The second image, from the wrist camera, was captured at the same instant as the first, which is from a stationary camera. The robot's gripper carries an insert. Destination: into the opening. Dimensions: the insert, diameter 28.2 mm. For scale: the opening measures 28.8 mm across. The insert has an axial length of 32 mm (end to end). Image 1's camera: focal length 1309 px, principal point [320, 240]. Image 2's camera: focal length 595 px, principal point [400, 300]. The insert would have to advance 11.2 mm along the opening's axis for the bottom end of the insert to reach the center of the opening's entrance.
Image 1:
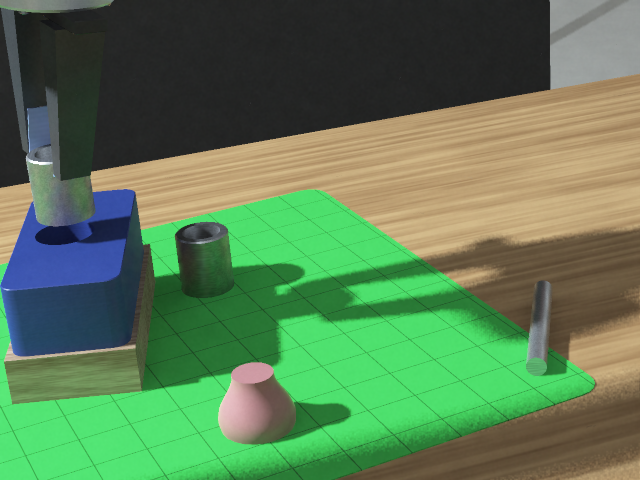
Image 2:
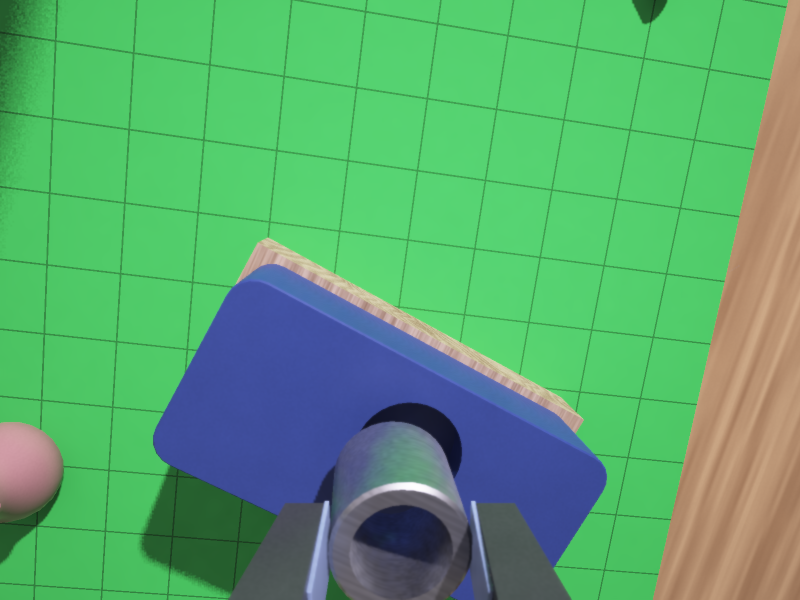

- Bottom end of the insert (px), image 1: [66, 214]
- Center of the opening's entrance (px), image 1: [64, 233]
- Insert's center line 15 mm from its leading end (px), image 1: [61, 185]
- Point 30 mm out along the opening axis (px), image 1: [55, 175]
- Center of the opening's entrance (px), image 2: [408, 454]
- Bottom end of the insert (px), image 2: [391, 476]
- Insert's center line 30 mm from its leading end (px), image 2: [400, 547]
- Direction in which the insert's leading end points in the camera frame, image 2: [-0.07, -0.17, 0.98]
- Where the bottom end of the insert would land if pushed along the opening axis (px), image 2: [389, 456]
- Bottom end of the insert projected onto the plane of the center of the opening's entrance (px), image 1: [69, 235]
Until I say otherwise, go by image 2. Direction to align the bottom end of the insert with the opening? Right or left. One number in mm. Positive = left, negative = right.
-5.1
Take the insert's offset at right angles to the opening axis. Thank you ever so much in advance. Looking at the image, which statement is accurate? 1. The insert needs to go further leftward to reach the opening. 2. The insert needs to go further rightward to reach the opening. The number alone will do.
2
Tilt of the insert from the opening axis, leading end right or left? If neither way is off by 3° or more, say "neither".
neither
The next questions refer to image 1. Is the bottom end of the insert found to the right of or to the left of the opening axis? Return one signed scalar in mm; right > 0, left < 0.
+2.1
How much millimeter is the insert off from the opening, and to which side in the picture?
2.1 mm to the right
